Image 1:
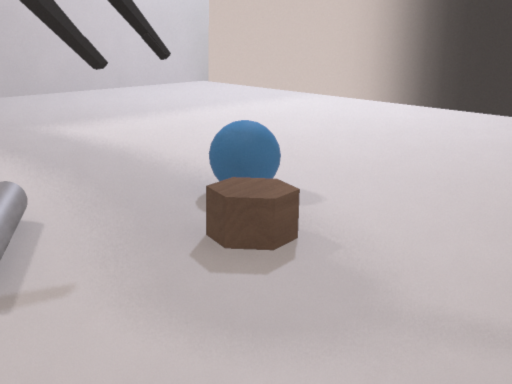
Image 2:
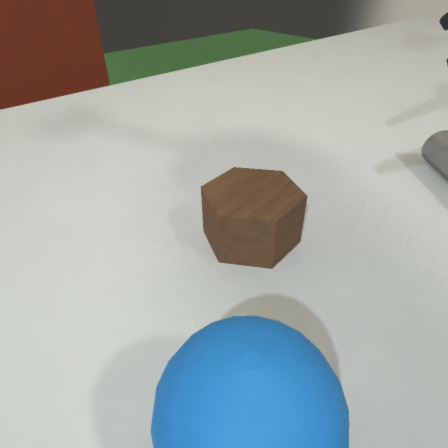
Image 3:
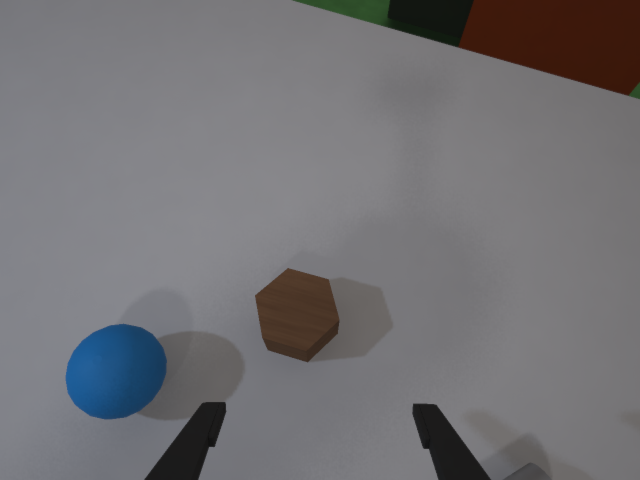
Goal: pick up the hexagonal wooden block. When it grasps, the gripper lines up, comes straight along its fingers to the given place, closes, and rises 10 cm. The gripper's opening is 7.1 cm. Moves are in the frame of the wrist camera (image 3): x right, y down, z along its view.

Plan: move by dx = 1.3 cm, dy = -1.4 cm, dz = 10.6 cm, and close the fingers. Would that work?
No

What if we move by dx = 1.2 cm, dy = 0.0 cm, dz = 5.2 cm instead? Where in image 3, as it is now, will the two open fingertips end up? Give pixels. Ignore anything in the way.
(272, 365) and (412, 366)

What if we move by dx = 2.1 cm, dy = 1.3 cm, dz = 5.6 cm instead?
(292, 387) and (429, 388)

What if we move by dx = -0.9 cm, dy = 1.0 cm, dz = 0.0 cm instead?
(202, 432) and (388, 433)

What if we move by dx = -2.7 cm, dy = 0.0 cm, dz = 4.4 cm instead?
(191, 369) and (337, 370)
